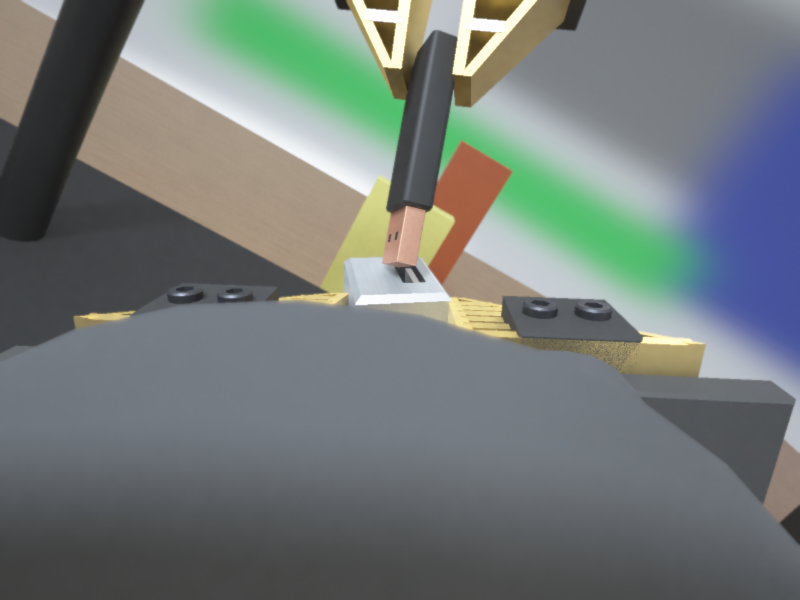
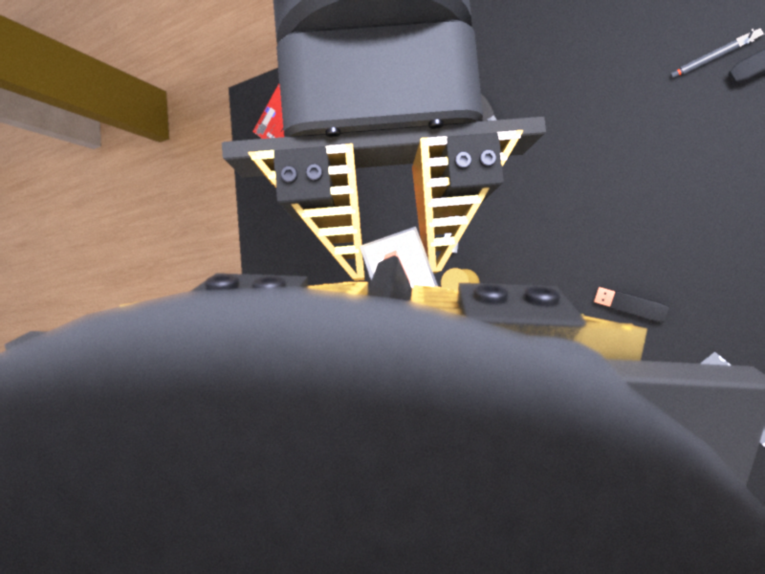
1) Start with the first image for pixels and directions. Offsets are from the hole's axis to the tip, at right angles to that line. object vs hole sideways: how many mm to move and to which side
2.4 mm, right

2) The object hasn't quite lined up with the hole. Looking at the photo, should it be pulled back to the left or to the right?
It should be pulled back to the right.

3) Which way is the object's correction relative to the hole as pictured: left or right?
Right

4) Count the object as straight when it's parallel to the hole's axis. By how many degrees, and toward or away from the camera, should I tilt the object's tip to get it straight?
24 degrees, away from the camera.

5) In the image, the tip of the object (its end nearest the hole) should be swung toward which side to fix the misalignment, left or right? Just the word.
right

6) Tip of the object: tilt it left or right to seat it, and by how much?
Right by 8°

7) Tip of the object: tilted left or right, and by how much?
Left by 8°

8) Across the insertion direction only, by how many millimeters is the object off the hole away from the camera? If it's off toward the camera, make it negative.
-2.5 mm
